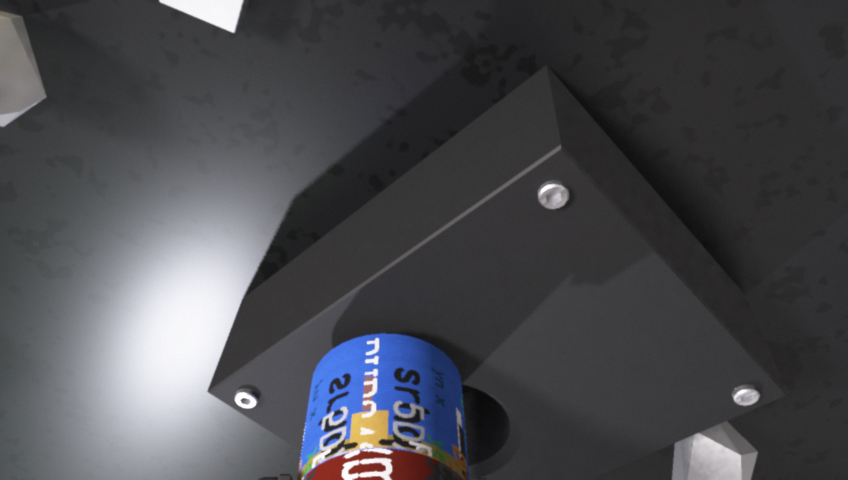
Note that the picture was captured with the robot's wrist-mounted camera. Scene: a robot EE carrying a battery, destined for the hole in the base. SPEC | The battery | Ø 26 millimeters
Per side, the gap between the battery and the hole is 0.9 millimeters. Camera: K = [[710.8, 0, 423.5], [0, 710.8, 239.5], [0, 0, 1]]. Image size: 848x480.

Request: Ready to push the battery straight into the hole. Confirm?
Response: No. Tilt the battery's back end 4° left and 3° farther from the camera, pivoting on its tip. Move the battery 10.2 mm right and 17.9 mm farther from the camera. Then guide it straight in.
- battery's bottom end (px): x=386, y=387
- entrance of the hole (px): x=438, y=435
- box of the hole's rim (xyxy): [368, 388, 510, 477]
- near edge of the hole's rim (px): x=444, y=389
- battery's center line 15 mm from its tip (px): x=384, y=458
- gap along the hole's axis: 4.1 mm
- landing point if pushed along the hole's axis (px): x=389, y=369
